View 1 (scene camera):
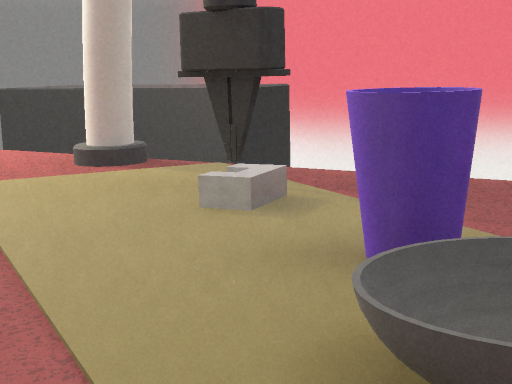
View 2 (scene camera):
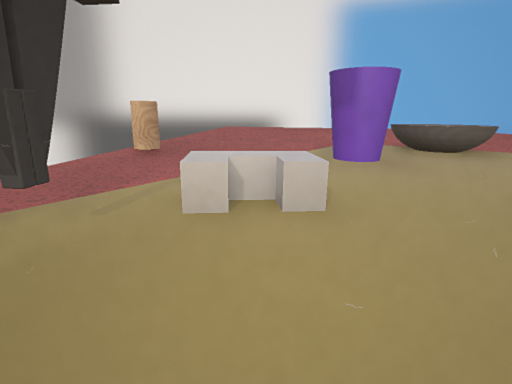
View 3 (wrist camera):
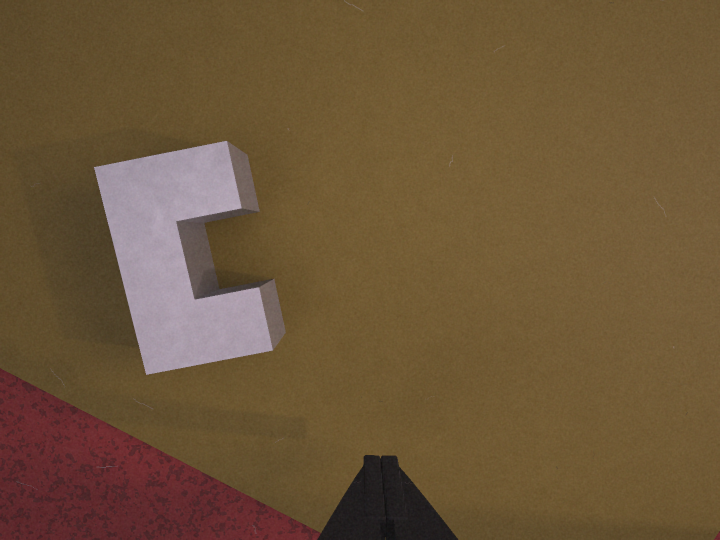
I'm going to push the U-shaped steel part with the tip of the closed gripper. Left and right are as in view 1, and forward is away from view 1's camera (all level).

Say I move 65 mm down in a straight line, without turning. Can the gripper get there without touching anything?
No.
